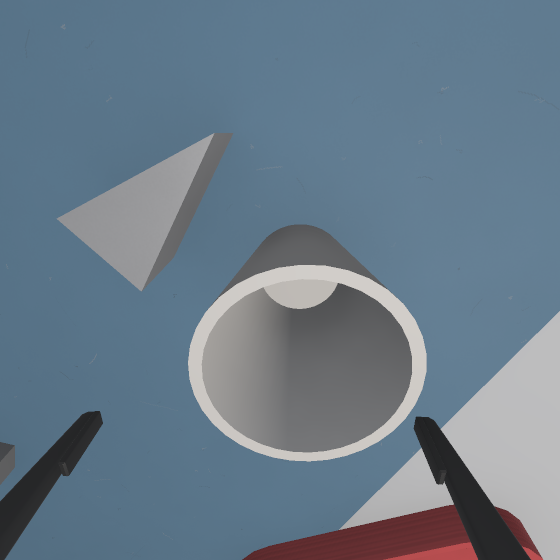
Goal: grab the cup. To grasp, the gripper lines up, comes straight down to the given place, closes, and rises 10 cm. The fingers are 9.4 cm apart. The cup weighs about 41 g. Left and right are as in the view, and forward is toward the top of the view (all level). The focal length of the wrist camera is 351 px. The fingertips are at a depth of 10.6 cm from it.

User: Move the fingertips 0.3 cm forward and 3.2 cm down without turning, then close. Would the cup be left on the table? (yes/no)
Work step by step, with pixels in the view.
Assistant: Open fingertips: (142, 349) and (388, 352)
Their height above the table: 3.6 cm
Way in: clear.
The fingers overlap it by 3.9 cm from their tips.
They meet a corner or a slope.
That's too steep for friction to hold.
Answer: yes

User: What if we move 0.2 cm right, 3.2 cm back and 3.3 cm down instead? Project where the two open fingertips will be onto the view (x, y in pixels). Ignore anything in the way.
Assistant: (159, 417) and (381, 421)

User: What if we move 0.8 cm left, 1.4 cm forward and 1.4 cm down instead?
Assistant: (92, 350) and (382, 353)

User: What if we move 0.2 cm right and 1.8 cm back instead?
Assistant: (120, 459) and (413, 465)

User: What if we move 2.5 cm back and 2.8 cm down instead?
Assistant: (148, 411) and (381, 415)
